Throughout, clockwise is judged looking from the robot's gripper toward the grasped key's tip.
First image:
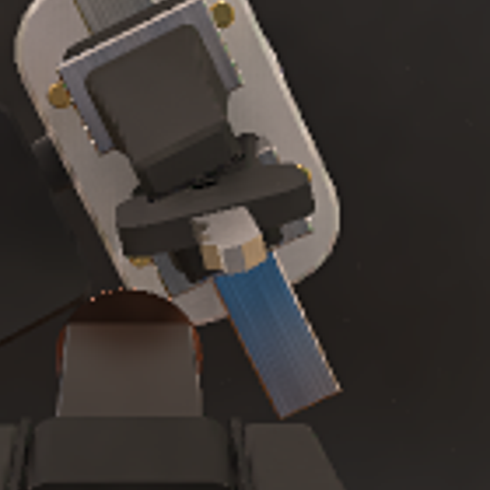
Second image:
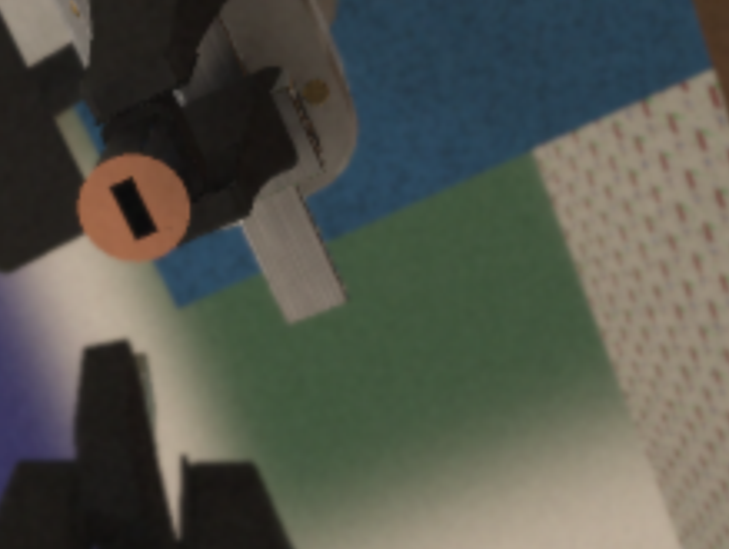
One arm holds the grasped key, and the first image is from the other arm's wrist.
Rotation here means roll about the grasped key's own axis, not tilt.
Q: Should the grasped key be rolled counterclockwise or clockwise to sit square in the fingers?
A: Clockwise

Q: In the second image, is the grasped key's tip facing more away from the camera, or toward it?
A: Away
